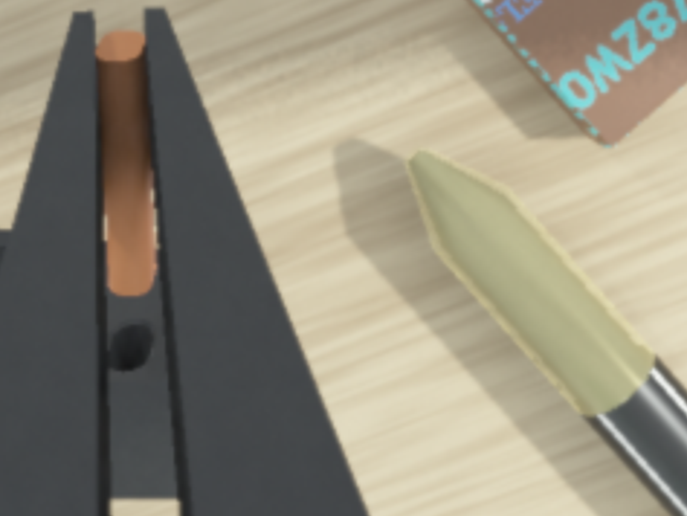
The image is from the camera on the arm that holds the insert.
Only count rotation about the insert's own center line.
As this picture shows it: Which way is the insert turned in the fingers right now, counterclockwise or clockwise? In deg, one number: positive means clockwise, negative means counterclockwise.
11
